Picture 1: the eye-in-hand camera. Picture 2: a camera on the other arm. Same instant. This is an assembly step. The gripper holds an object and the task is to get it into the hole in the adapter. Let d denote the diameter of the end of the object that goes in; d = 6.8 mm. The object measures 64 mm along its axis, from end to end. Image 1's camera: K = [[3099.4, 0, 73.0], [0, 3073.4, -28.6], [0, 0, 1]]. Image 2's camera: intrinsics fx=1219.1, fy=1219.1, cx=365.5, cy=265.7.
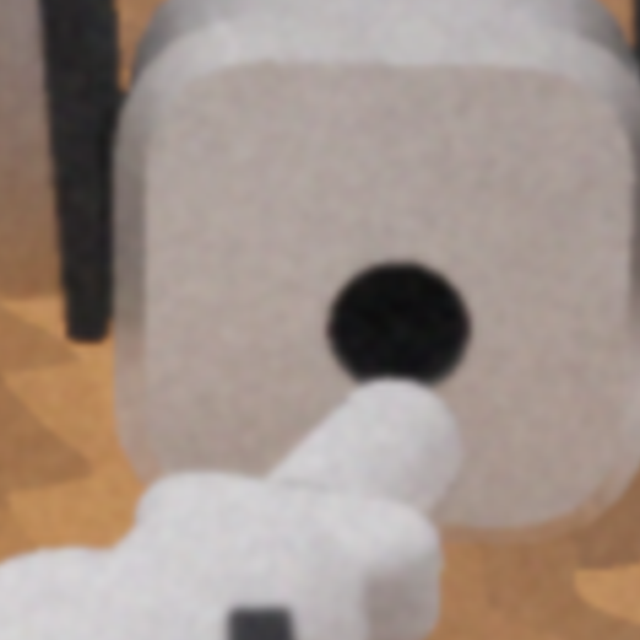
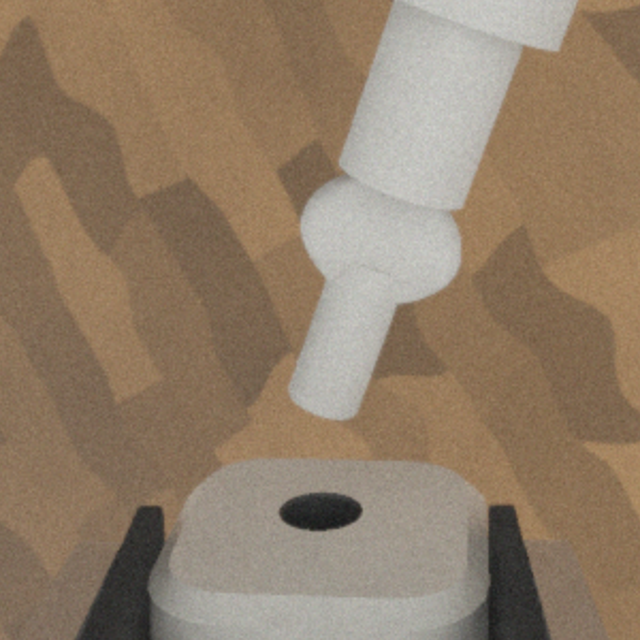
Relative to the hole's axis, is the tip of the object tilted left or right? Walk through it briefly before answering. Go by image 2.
Tip at (322, 401)
30 mm back along its center line: (430, 101)
If it were straight, that would be at (314, 80)
The difference has a component of 114.7 px right
At about 11.5 px/mm, that's 114.7 / 11.5 = 10.0 mm
Its tail end leans asin(10.0 / 30) = 19° that way, so its tip points left
Final answer: left

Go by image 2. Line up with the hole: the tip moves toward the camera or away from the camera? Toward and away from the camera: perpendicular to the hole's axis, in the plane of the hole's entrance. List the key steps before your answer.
Image 2: tip at (322, 401), hole at (320, 510)
Image 1: tip at (400, 441), hole at (398, 328)
Let g be the gap along the axis, d the offset away from image 2's camera, and s the offset to the right in image 2
s ≈ 0.4 mm
In image 2 it looks 10.0 mm out along the axis: 0.89 g + 0.45 d = 10.0
In image 1 it looks 5.8 mm out along the axis: 0.34 g + 0.94 d + 0.03 s = 5.8
Solving: g = 9.9 mm, d = 2.6 mm
Final answer: toward

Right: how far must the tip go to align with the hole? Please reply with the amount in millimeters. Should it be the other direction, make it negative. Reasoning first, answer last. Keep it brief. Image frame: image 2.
Tip at (322, 401), hole at (320, 510)
Gap along the axis ≈ 10.0 mm
Pushed straight in, it lands at (324, 498)
Its miss has a component of 4.2 px right
Scale that way ≈ 10.54 px/mm
Offset = 4.2 / 10.54 = 0.4 mm
Final answer: -0.4

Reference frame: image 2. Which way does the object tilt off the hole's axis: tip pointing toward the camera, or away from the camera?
away
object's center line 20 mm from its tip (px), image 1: (262, 586)
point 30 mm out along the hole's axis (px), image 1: (415, 555)
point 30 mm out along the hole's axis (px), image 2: (313, 198)
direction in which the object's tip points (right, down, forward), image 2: [-0.32, 0.90, 0.29]
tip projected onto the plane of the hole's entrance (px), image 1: (396, 372)

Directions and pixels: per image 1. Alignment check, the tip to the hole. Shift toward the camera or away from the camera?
toward

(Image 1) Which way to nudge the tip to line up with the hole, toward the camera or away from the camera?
toward
